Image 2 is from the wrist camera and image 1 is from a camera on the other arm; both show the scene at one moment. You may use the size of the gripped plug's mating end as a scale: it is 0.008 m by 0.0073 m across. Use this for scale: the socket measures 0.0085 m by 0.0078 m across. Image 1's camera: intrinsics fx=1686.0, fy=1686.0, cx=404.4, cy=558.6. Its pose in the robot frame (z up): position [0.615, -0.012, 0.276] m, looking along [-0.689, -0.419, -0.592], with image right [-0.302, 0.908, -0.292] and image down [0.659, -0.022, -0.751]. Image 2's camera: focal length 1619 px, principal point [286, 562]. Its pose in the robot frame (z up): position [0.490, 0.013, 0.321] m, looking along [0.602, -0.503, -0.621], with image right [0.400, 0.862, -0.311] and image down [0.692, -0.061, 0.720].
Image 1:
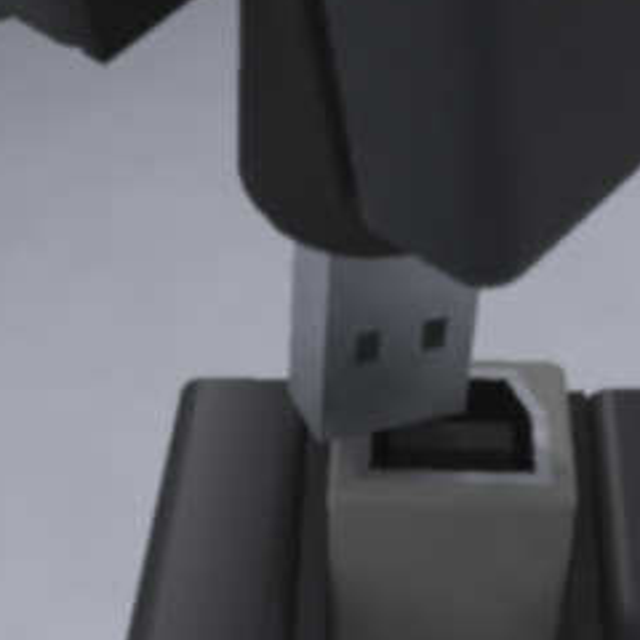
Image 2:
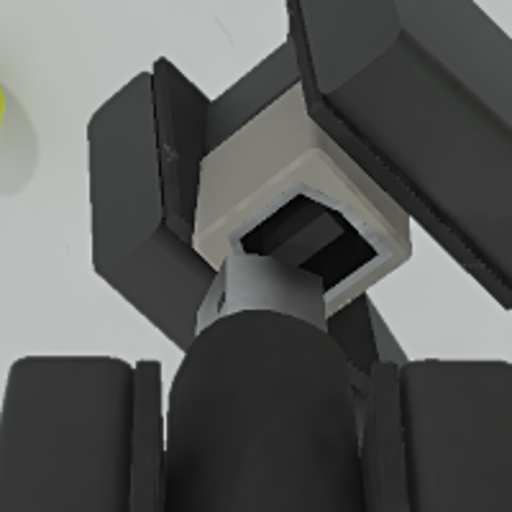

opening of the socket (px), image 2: [302, 251]
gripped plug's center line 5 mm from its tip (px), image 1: [370, 309]
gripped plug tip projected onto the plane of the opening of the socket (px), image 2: [256, 284]
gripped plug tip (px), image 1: [365, 387]
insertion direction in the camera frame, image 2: [0.01, -0.66, 0.75]
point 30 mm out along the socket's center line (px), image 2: [302, 501]
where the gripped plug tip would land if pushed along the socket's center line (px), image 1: [364, 420]
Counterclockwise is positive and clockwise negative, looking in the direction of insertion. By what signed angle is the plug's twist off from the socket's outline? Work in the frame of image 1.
+24°
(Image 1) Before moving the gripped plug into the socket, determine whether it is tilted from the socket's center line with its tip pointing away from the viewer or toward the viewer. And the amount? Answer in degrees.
0°
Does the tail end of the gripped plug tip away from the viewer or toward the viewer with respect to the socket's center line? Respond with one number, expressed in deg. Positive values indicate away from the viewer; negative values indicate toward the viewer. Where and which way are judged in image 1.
0
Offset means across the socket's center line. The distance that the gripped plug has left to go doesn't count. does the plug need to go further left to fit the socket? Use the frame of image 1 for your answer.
no
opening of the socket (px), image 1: [452, 423]
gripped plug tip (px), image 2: [255, 300]
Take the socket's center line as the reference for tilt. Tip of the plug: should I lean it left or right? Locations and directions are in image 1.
Right.
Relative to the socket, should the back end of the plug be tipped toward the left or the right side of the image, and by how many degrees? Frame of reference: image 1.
Toward the left side, 3 degrees
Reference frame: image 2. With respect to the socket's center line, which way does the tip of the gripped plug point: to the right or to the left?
left
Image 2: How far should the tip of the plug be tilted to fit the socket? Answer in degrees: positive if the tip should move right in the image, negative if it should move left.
+2°
